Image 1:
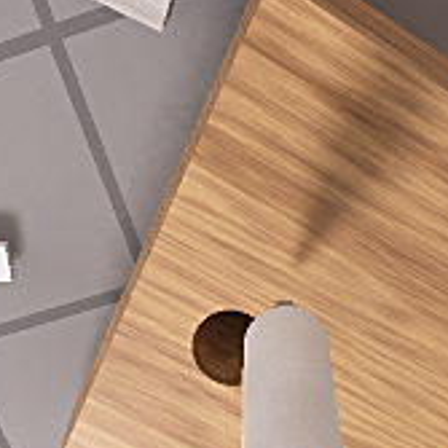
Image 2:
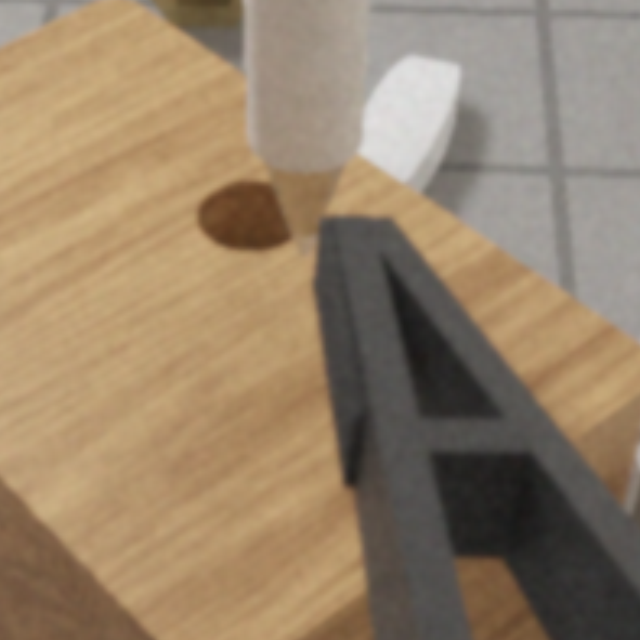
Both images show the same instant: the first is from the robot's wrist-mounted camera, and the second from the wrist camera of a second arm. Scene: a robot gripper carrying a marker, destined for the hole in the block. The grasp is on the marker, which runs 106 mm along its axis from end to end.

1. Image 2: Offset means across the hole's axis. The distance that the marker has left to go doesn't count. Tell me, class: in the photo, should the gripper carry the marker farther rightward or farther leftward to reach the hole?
It should carry it farther leftward.
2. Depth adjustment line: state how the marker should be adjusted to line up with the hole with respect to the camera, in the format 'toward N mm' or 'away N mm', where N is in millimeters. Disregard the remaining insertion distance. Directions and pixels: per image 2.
away 14.1 mm
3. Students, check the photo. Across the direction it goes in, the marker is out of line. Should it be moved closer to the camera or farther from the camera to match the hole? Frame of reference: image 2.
Farther
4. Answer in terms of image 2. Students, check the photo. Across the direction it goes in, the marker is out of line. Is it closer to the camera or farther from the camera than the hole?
Closer
